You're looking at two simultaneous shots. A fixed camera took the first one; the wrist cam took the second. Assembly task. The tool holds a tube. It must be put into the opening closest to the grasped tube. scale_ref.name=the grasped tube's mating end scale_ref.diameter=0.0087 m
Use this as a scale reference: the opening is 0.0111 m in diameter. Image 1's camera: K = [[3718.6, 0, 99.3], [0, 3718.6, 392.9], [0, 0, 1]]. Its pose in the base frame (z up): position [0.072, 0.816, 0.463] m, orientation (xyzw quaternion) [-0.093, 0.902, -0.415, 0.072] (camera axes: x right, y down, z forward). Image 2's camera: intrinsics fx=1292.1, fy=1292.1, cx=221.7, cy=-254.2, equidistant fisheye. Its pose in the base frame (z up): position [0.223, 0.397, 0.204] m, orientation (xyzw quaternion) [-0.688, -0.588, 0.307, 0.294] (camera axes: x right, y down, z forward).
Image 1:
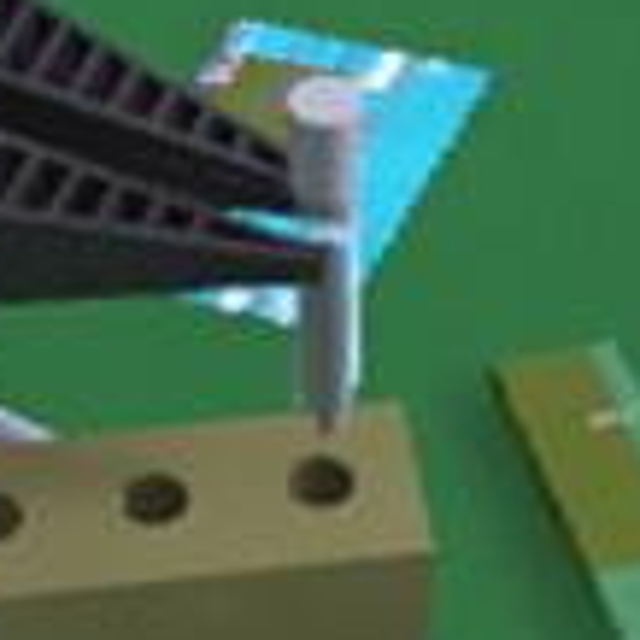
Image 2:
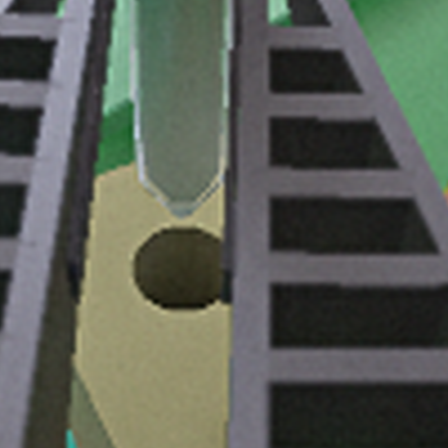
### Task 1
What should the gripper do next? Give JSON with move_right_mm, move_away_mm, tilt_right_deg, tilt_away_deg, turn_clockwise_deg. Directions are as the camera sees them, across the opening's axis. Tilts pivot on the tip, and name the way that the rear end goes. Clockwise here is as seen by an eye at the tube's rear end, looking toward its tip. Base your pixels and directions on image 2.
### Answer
{"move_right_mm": 0.0, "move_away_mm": -0.8, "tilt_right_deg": 0, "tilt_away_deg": 0, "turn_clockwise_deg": 0}
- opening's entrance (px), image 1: (320,481)
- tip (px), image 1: (325,434)
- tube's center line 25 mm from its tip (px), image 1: (325,319)
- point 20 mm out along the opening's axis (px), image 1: (320,392)
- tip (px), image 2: (182,209)
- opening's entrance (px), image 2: (183,268)
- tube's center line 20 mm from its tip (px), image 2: (180,92)
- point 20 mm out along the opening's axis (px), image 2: (182,167)
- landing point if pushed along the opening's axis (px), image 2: (183,262)
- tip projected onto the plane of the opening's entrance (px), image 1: (324,482)
